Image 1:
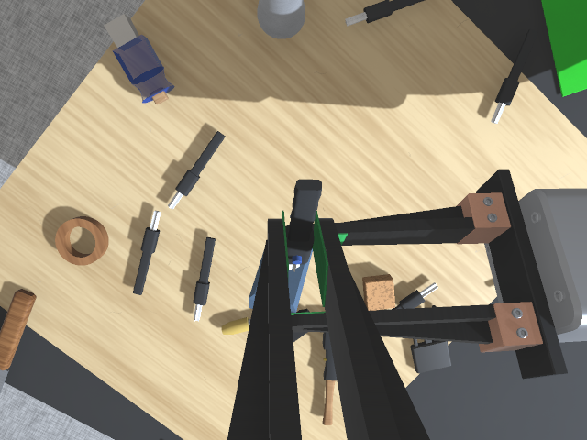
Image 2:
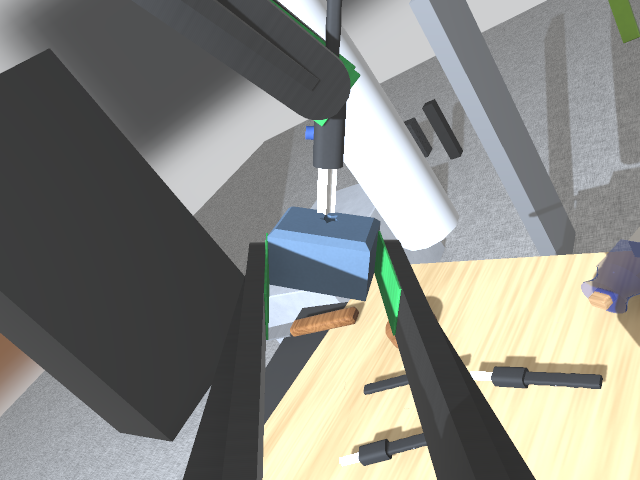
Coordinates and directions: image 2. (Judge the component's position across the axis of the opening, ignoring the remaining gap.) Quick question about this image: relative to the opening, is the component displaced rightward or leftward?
It's displaced leftward.
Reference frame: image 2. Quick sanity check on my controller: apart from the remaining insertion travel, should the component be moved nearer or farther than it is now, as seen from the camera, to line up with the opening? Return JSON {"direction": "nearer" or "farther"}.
{"direction": "farther"}
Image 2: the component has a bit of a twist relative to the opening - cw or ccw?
ccw
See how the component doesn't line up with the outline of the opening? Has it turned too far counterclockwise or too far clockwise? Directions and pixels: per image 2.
counterclockwise
